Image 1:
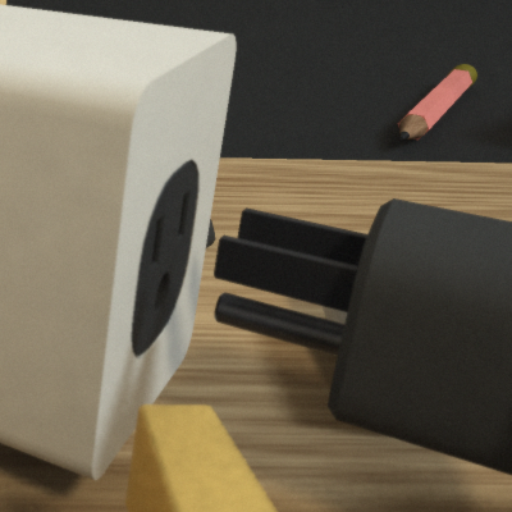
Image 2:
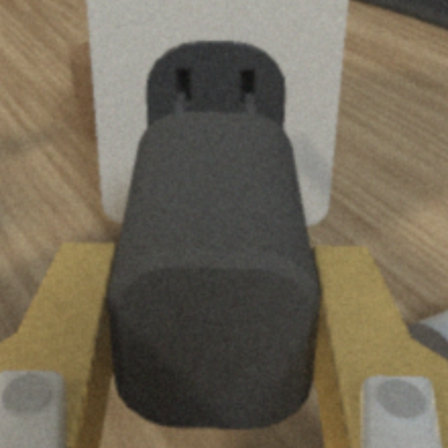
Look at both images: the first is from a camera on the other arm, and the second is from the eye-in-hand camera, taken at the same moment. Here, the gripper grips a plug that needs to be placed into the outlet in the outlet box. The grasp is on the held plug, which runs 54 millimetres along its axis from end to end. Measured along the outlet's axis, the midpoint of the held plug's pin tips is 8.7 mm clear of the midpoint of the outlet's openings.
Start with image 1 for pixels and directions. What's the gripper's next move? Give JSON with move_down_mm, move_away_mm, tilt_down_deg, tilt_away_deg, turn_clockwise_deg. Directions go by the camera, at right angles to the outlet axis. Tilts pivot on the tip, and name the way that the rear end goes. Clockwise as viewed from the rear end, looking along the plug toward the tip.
{"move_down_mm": 0.2, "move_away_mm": 0.1, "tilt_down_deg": 0, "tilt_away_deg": 0, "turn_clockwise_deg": 0}
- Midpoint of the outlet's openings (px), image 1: (166, 258)
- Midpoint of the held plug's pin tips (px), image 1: (223, 272)
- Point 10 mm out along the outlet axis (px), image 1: (231, 275)
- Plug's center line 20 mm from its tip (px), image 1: (367, 308)
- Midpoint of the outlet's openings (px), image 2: (215, 110)
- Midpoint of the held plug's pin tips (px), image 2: (215, 131)
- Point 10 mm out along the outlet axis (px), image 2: (215, 135)
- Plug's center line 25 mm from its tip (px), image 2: (214, 209)
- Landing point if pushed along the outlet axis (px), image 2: (215, 109)
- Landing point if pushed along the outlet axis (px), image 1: (167, 257)
